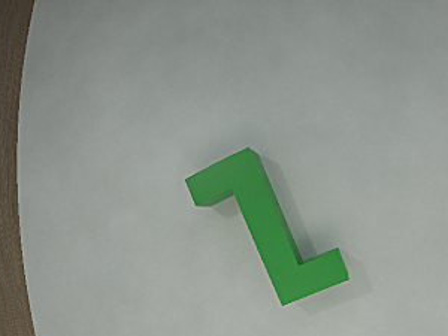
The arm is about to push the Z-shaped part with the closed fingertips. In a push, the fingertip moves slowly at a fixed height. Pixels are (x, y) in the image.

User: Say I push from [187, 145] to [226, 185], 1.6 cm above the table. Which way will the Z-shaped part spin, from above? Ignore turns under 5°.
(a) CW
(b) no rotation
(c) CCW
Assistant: b
